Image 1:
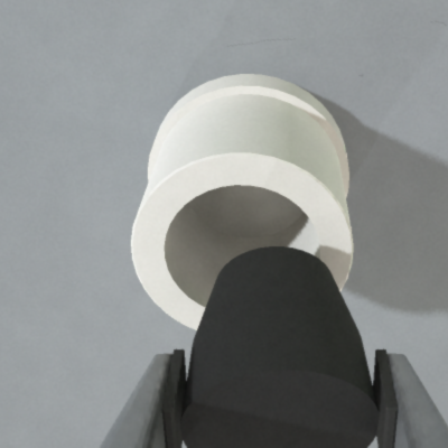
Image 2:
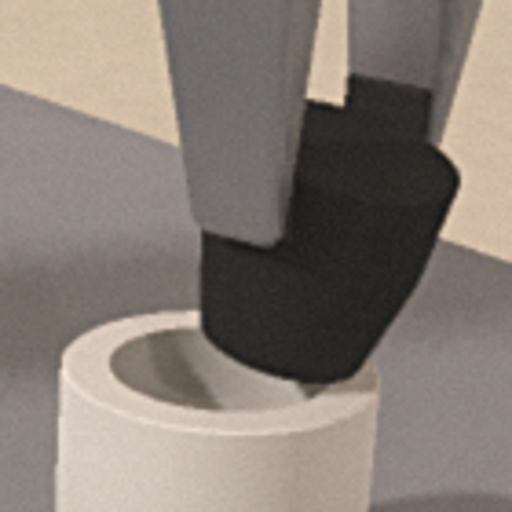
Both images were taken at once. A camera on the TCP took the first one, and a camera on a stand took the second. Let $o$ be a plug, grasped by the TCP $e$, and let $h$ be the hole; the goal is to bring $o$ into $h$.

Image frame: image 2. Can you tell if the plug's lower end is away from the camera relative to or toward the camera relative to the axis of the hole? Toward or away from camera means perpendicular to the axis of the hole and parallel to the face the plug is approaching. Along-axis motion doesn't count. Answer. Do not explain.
away

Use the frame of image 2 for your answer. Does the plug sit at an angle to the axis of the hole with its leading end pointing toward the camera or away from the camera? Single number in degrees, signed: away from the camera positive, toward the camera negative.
5

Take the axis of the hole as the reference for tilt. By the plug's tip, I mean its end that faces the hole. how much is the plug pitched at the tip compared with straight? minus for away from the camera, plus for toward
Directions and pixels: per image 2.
-5°

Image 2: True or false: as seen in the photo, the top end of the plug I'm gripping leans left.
False

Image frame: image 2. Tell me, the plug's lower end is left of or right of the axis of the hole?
right

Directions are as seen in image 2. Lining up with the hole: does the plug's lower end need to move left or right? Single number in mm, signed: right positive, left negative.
-8.3
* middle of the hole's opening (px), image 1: (242, 253)
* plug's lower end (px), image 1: (274, 287)
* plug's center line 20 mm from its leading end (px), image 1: (278, 374)
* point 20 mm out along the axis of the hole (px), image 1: (236, 317)
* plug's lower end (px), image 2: (280, 340)
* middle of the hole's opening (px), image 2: (219, 367)
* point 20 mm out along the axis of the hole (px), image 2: (228, 234)
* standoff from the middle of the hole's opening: 3.8 mm
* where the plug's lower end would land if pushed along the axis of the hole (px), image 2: (278, 364)
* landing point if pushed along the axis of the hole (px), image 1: (274, 276)

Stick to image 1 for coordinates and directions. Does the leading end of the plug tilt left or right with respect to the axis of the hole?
left

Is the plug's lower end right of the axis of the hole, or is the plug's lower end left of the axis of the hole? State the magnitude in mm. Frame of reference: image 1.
6.9 mm right

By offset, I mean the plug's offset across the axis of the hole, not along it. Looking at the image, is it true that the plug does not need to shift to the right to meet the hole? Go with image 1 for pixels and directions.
Yes
